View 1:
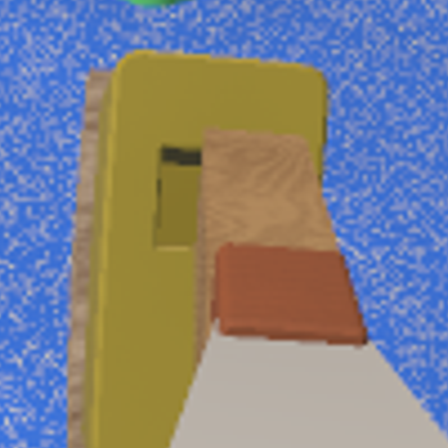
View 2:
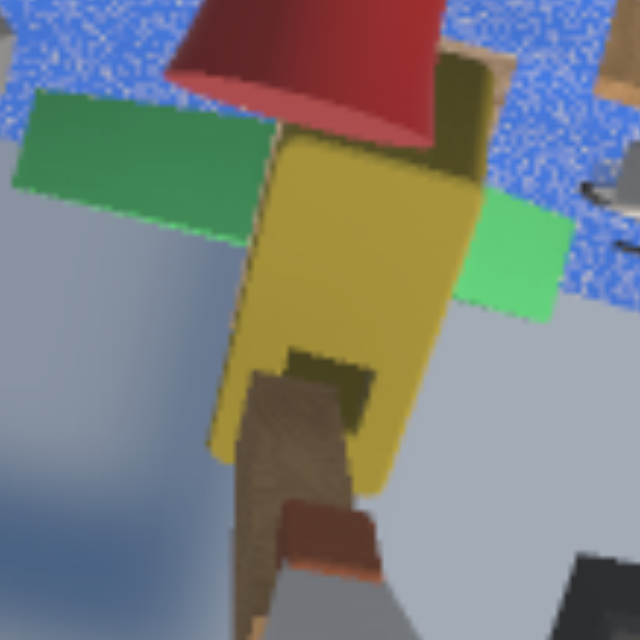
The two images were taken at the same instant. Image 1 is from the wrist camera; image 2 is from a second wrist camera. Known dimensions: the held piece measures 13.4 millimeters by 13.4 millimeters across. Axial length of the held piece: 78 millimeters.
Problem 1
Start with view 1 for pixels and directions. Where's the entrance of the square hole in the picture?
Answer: (209, 199)

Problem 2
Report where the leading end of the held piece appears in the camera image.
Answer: (249, 178)

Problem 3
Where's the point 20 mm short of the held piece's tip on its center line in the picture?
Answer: (256, 229)

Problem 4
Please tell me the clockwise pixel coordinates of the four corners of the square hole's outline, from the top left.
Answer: (163, 147), (261, 154), (254, 251), (157, 245)

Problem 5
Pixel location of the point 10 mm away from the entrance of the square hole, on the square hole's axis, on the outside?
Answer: (220, 197)

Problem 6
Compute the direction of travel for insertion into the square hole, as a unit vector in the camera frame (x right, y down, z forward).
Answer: [-0.21, -0.24, 0.95]

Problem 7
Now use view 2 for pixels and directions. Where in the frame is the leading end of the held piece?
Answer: (285, 417)

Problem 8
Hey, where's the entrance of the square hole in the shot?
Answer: (321, 393)

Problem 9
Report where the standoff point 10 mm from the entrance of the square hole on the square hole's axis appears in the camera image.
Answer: (313, 434)

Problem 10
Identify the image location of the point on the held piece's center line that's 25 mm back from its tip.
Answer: (289, 482)

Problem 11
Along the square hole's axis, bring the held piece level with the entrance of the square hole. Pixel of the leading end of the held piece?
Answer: (289, 400)

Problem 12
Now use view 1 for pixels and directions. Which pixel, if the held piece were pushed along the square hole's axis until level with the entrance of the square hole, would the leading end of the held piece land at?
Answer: (244, 180)

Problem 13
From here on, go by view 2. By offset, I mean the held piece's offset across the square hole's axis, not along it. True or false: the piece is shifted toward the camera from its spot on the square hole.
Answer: False

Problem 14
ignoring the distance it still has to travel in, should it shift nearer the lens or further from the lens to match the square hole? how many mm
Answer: nearer the lens, 2.9 mm

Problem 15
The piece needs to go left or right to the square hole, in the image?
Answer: Right

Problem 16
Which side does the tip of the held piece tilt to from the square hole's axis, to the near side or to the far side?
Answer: Far side

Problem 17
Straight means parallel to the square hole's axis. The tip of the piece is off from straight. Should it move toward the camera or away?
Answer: toward

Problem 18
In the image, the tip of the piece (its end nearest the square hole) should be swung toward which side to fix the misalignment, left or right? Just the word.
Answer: right

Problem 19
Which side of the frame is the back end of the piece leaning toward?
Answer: Right

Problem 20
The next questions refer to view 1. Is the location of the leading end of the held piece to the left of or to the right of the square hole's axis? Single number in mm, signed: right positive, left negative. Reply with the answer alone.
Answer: 4.9

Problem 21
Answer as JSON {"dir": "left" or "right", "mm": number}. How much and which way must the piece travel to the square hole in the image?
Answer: {"dir": "left", "mm": 4.9}

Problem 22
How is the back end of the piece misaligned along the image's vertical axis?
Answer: Tilted down
